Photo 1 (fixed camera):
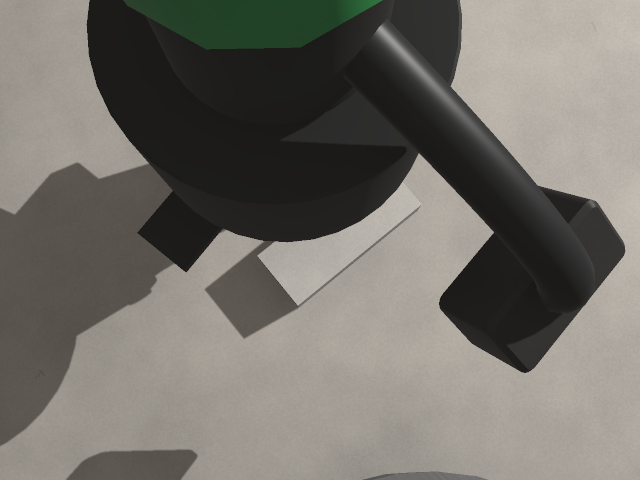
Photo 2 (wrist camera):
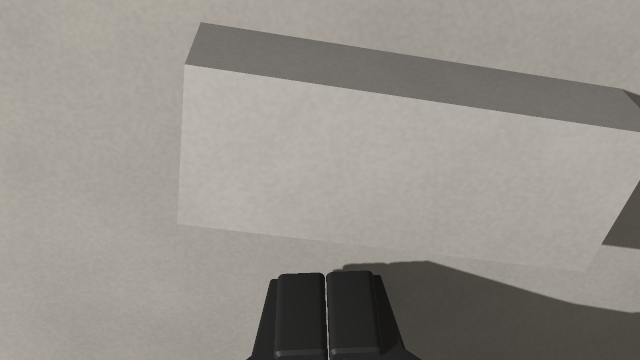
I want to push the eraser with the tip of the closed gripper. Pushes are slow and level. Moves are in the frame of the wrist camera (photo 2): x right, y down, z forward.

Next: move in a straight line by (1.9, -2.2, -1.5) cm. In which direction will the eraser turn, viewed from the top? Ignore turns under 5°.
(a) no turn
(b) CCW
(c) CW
b
